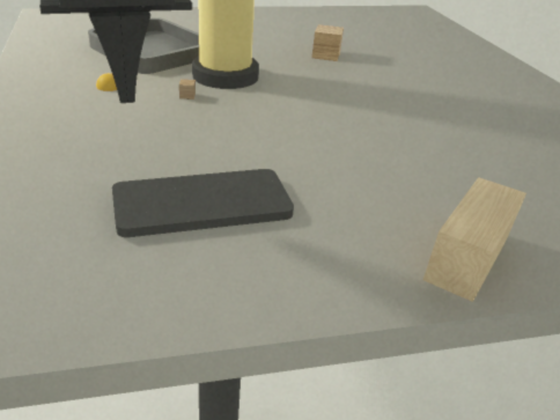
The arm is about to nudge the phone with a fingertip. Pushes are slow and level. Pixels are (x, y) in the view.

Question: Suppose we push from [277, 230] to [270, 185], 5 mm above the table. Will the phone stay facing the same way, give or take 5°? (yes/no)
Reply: no
